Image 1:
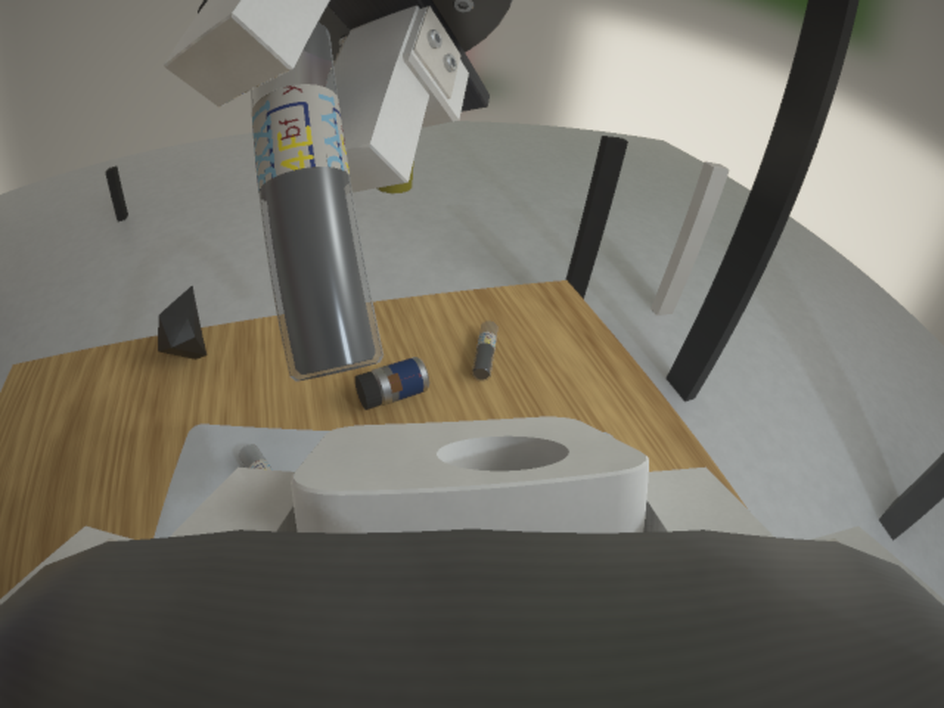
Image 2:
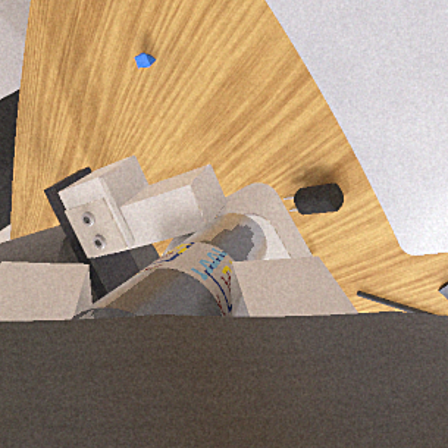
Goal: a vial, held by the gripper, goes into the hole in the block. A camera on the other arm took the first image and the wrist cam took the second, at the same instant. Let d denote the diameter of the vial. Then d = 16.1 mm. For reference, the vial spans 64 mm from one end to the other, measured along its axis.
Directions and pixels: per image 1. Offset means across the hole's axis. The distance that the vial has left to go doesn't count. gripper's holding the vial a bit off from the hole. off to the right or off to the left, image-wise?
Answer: to the left

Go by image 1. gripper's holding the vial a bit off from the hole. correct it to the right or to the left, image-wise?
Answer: to the right

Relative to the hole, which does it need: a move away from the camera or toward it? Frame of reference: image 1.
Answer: toward

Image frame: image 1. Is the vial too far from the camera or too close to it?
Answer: Too far from the camera, by 15 mm.

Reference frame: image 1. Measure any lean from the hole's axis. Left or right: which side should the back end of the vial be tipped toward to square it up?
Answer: Right
